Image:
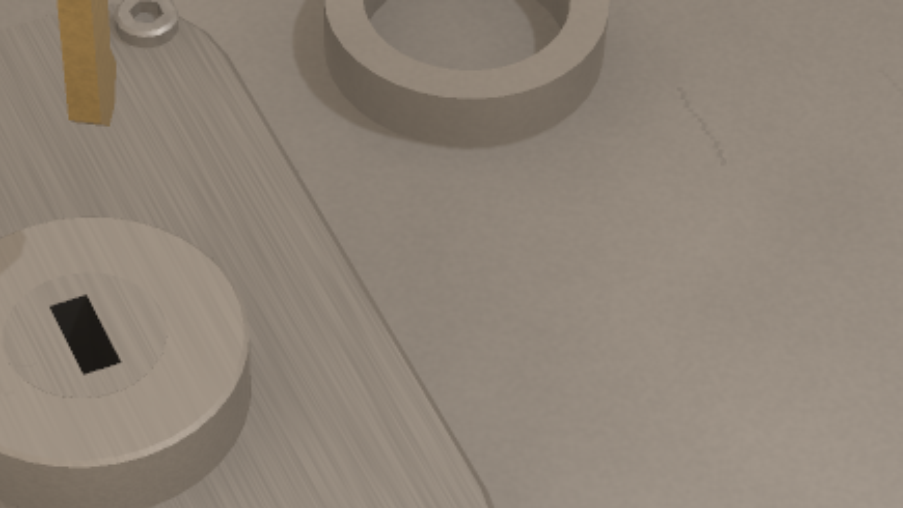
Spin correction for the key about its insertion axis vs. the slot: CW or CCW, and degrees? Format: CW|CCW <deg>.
CCW 32
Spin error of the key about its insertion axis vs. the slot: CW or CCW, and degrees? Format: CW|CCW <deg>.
CW 32
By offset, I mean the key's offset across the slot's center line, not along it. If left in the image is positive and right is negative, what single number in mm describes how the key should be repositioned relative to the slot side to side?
+3 mm
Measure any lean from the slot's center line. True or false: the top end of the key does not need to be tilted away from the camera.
False
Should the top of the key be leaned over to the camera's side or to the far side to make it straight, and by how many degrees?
To the far side, 2 degrees.
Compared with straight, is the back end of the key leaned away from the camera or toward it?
Toward the camera
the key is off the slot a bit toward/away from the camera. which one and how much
away, 8 mm
